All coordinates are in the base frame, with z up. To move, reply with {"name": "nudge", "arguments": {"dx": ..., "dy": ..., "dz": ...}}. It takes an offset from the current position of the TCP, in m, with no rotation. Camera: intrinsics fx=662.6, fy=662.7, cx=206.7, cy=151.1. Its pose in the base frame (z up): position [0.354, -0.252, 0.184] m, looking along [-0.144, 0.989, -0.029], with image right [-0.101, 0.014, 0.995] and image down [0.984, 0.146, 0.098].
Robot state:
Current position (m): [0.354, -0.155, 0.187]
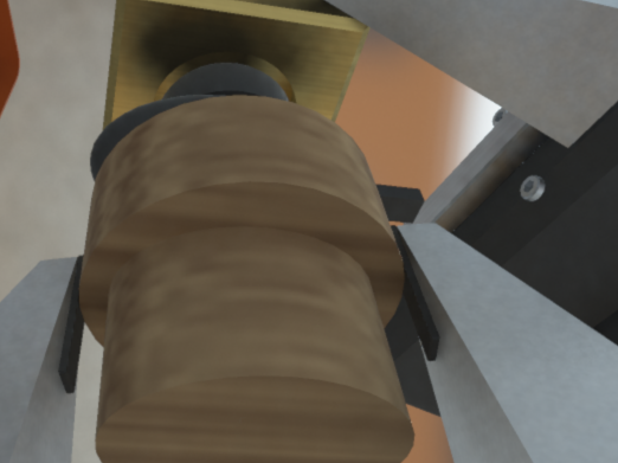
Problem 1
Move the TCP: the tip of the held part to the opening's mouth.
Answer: {"name": "nudge", "arguments": {"dx": -0.001, "dy": 0.004, "dz": 0.000}}
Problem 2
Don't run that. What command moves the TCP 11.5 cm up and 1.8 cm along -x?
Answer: {"name": "nudge", "arguments": {"dx": -0.018, "dy": 0.000, "dz": 0.115}}
